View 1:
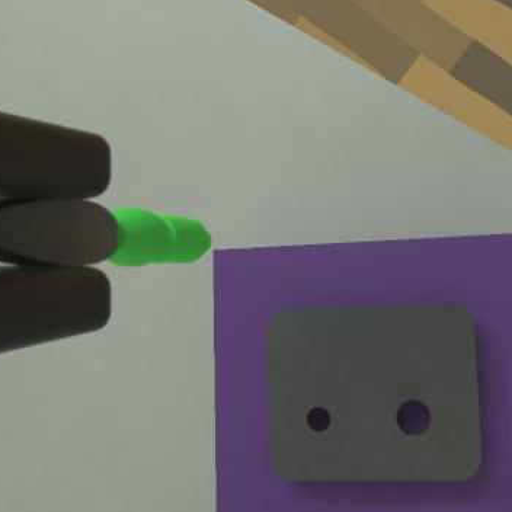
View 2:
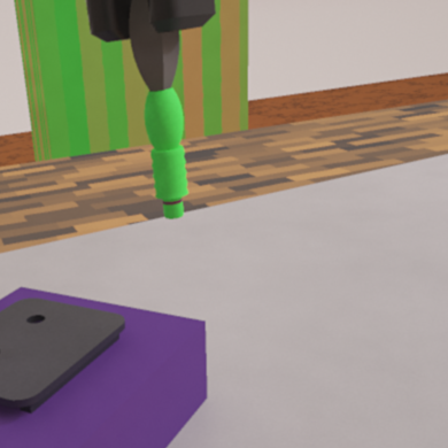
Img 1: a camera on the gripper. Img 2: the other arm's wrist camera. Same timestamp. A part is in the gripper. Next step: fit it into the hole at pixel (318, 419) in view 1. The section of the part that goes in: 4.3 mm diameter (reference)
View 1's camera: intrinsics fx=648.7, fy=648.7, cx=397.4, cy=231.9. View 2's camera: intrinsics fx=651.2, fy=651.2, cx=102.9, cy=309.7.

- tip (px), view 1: (199, 241)
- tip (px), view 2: (174, 216)
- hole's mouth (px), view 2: (35, 319)
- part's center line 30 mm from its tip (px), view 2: (159, 76)
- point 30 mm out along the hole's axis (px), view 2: (18, 205)
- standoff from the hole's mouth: 2.67 cm
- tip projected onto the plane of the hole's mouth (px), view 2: (178, 322)
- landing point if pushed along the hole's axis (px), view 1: (257, 251)
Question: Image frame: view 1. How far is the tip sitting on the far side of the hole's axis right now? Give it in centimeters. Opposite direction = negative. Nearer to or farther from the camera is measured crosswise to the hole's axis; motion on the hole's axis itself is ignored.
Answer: 0.72
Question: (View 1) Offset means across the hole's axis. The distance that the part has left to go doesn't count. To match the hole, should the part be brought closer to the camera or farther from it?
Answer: Closer
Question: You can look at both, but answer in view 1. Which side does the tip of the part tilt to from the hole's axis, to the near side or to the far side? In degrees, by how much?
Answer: far side, 1 deg
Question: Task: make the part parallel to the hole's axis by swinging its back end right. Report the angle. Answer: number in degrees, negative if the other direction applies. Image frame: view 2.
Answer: 3
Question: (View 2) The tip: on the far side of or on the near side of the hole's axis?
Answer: near side
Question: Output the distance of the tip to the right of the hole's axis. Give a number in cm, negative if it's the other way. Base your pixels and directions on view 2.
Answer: 3.52
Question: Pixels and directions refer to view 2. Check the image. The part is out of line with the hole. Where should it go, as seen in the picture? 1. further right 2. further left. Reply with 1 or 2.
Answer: 2
